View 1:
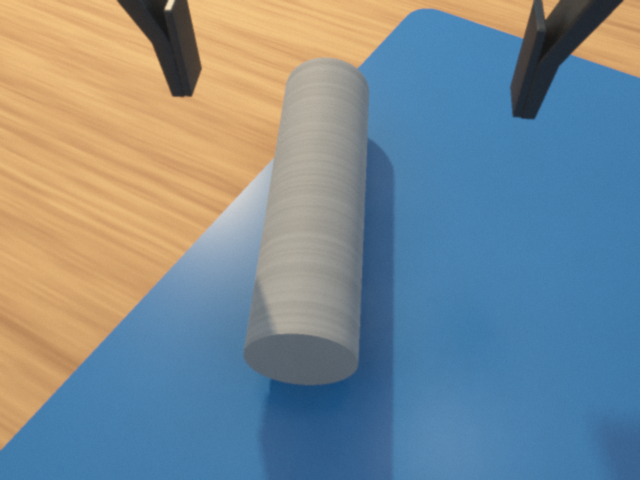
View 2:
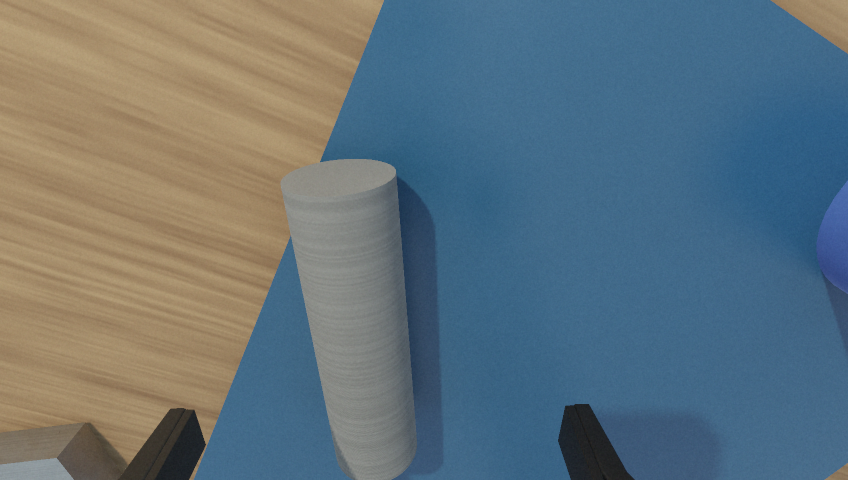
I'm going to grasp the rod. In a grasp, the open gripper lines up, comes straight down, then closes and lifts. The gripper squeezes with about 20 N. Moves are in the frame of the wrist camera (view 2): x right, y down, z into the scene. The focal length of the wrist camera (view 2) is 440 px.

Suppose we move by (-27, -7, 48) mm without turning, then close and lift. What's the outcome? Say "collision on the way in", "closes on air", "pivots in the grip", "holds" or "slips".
holds

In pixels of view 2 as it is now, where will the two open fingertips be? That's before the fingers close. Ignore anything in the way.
(193, 355) and (452, 353)

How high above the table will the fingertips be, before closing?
20 mm

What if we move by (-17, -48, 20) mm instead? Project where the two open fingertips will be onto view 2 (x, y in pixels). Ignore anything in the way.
(181, 249) and (490, 248)

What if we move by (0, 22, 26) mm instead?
(240, 457) and (536, 454)

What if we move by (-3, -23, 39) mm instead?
(247, 317) and (519, 315)

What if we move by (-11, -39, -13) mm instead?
(130, 292) and (531, 289)

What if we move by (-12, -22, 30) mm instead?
(210, 327) and (500, 324)

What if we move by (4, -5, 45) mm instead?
(272, 362) and (534, 360)

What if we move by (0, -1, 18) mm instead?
(229, 401) and (543, 398)
